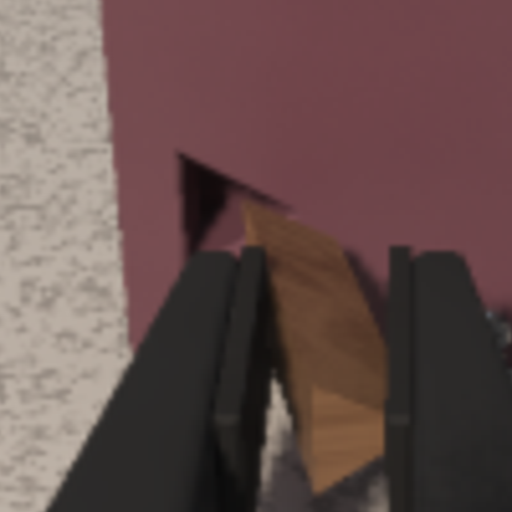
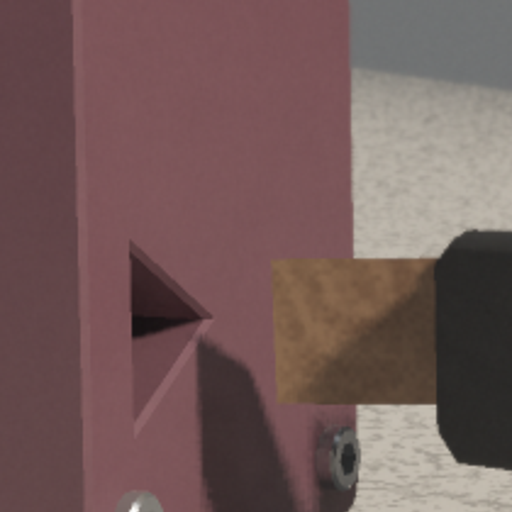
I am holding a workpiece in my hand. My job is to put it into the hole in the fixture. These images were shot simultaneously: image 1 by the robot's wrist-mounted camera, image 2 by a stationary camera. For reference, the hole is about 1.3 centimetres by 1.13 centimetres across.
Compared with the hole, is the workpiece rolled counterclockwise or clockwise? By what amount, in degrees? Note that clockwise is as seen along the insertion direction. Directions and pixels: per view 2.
0°

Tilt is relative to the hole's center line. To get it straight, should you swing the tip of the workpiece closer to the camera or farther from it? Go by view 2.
farther

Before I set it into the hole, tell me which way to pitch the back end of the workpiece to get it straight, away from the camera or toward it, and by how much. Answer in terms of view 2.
Toward the camera by 13°

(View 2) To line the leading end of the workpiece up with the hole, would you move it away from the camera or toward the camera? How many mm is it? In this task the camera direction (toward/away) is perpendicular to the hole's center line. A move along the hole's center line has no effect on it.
toward, 6.1 mm

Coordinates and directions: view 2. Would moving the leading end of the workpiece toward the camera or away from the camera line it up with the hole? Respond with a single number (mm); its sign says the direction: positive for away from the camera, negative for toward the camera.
-6.1

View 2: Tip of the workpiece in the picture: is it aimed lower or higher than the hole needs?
lower

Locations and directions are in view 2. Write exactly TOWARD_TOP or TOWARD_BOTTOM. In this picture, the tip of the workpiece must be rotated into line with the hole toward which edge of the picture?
TOWARD_TOP
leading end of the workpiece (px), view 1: (276, 244)
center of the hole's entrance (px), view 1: (220, 213)
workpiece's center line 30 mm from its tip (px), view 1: (334, 397)
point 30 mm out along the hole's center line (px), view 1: (189, 367)
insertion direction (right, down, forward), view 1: [0.00, -0.49, 0.87]
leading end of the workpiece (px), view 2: (284, 326)
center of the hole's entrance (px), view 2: (160, 332)
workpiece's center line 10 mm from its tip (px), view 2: (419, 326)
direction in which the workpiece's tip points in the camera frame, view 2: [-0.93, 0.03, 0.38]
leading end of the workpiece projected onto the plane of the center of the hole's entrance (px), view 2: (200, 321)
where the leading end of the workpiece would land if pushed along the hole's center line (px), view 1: (280, 213)

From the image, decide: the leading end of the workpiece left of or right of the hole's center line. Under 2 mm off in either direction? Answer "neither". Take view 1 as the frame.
right
